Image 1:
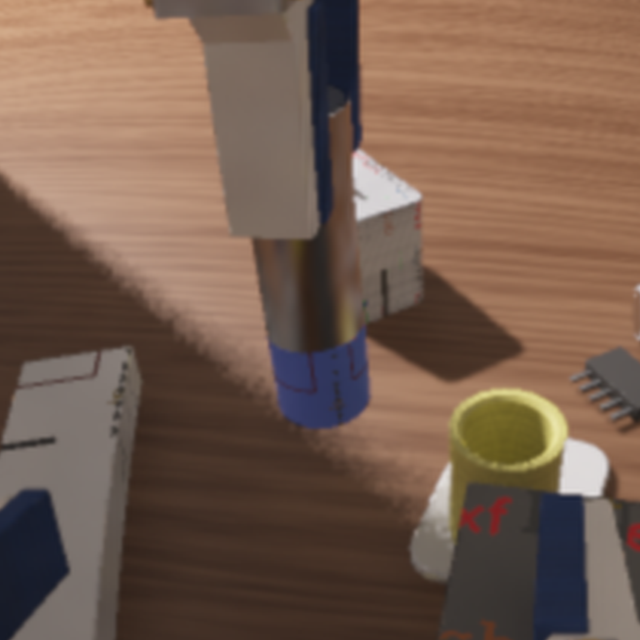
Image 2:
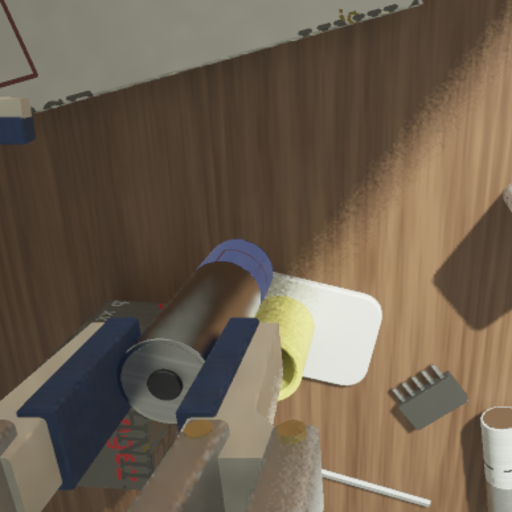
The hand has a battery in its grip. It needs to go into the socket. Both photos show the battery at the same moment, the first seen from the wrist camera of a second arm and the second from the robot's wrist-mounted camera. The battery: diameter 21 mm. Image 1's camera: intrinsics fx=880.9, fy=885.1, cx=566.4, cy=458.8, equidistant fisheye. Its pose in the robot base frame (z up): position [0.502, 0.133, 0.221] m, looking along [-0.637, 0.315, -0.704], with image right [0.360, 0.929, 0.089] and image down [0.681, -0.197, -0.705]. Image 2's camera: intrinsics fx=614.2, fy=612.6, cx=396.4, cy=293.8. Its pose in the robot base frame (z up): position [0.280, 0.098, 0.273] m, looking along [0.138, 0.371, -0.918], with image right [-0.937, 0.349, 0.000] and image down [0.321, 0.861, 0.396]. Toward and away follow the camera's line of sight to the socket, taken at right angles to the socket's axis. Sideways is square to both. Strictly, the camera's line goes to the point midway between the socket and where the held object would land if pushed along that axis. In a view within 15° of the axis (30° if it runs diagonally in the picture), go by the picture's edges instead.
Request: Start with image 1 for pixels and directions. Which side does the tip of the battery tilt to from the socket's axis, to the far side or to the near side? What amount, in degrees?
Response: 1 deg to the near side
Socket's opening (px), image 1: (508, 428)
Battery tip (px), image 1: (325, 398)
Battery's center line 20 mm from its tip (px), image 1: (315, 326)
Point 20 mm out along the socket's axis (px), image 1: (512, 360)
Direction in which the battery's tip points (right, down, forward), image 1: [-0.07, 0.71, 0.70]
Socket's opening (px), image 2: (264, 370)
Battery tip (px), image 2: (240, 270)
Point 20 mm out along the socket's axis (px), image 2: (252, 401)
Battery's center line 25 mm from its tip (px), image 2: (220, 300)
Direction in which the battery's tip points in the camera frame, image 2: [-0.01, -0.38, 0.92]
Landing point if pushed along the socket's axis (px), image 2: (246, 261)
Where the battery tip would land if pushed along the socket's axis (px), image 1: (328, 425)
